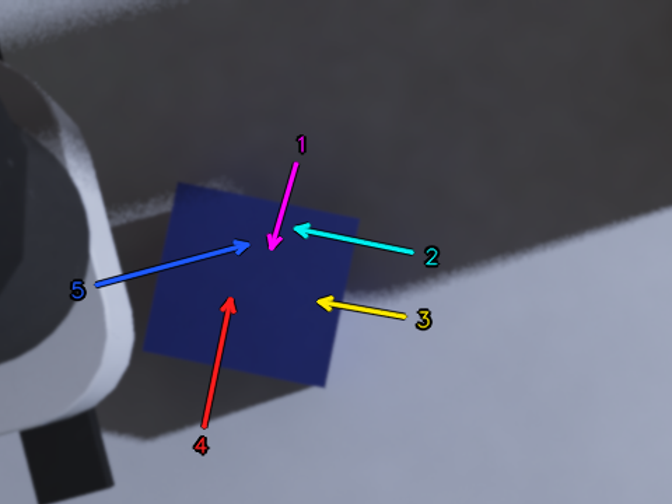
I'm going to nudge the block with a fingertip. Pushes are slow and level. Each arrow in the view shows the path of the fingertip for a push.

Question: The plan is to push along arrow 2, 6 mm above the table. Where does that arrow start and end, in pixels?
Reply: From (412, 252) to (296, 228)

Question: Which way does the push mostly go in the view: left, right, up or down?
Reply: left

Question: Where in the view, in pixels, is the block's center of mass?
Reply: (255, 289)

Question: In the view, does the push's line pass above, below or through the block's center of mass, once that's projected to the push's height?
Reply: Above it

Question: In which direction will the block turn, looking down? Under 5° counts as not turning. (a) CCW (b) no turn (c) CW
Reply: a
